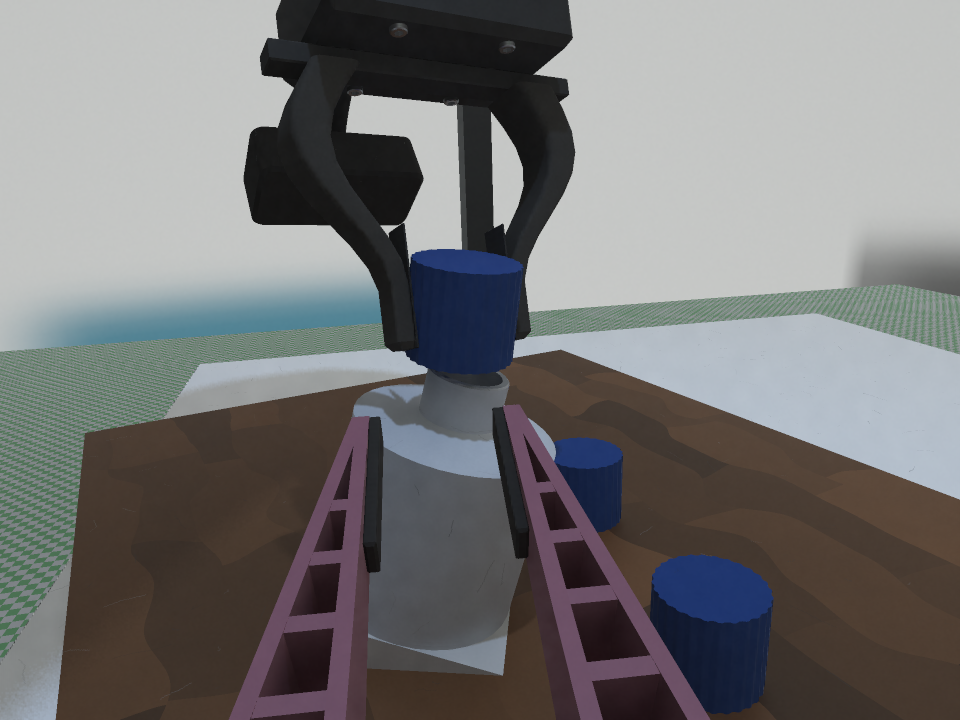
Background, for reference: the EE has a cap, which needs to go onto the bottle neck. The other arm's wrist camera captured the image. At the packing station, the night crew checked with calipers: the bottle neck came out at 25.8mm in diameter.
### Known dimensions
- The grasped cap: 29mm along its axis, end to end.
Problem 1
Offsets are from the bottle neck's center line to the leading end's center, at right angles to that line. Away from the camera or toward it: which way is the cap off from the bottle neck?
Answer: toward
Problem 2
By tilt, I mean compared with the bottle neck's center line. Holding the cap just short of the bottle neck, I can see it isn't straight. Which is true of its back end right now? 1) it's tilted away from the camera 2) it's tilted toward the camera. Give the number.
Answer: 2
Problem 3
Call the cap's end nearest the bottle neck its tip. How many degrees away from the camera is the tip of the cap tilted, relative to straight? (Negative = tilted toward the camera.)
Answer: 3.2°
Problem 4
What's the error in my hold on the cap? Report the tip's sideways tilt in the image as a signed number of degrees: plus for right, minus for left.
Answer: 8.0°
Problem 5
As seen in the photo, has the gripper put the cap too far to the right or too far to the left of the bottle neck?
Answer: It has put it too far to the left.
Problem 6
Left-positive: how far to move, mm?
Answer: -4.5 mm
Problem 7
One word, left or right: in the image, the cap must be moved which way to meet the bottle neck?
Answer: right
